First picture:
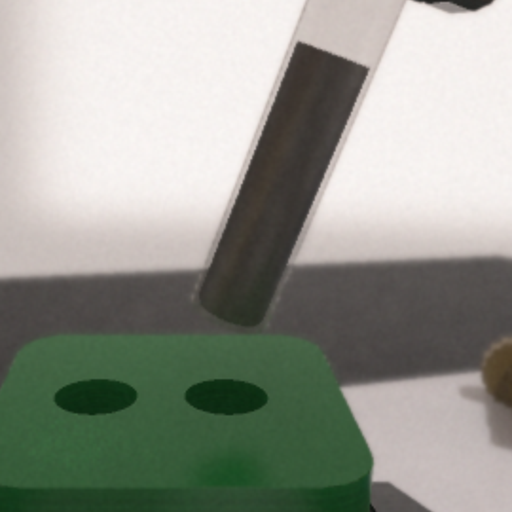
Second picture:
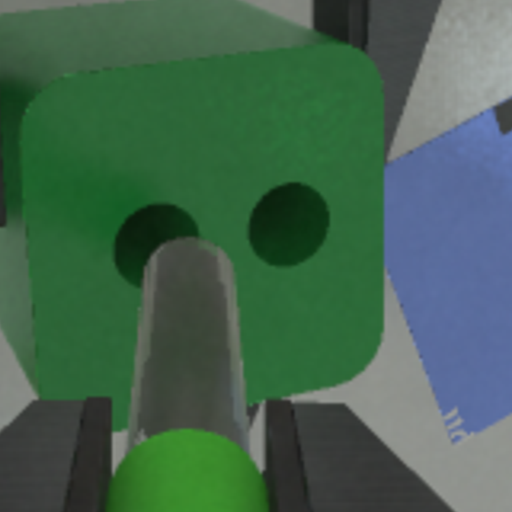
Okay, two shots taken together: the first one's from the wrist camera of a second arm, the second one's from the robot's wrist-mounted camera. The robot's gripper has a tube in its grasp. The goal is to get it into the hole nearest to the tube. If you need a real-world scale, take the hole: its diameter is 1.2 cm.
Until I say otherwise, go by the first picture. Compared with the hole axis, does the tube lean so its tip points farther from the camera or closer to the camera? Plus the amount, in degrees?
0°
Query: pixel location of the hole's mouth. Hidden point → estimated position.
[226, 396]
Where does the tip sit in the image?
[226, 317]
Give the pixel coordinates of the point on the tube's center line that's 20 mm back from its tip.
[282, 180]
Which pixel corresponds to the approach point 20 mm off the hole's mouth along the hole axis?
[229, 260]
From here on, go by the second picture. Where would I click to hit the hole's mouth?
[157, 246]
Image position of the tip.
[189, 277]
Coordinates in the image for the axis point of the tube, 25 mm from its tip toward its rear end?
[188, 364]
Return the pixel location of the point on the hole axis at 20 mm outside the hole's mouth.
[210, 302]
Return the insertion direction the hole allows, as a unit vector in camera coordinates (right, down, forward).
[-0.33, -0.24, 0.91]
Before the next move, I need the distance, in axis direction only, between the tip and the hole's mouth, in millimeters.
12.0
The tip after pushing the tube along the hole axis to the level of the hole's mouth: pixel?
[158, 246]
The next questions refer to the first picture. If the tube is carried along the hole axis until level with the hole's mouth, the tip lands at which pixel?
[224, 396]
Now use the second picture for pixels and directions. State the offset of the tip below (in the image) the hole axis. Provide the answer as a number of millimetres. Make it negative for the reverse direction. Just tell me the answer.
-0.1
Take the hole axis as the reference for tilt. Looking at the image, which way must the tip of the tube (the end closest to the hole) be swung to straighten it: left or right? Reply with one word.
left
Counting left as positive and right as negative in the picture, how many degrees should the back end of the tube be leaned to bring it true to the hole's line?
-20°
